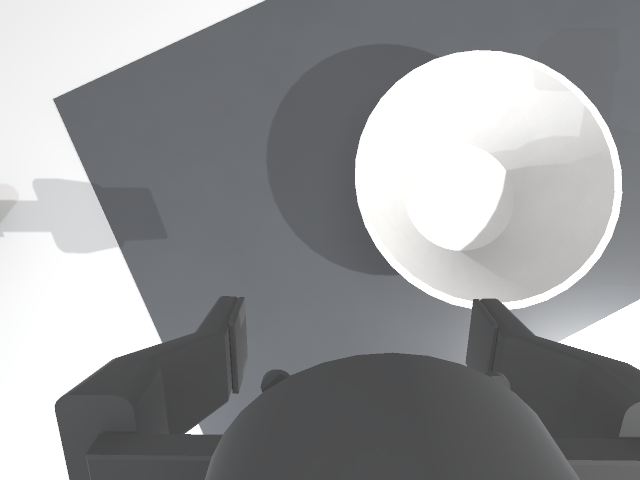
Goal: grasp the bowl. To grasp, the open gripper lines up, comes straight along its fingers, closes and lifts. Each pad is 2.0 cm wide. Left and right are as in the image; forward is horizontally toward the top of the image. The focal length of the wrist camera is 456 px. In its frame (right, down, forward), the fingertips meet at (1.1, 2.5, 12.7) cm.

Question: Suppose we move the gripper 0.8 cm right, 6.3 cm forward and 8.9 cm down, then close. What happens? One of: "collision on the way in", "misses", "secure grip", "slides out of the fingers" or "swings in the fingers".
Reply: swings in the fingers
